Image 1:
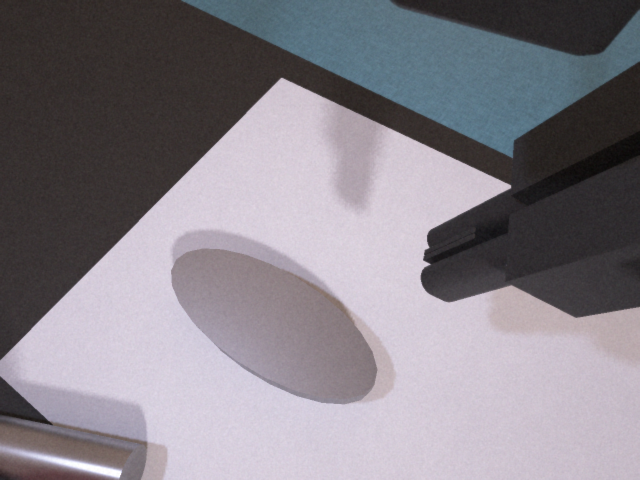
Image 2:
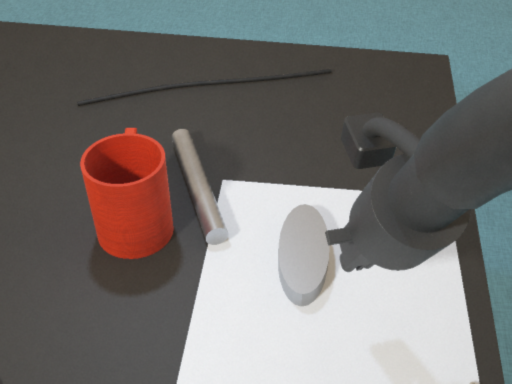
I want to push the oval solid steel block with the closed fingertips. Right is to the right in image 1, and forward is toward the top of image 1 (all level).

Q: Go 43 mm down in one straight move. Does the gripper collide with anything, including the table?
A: No.
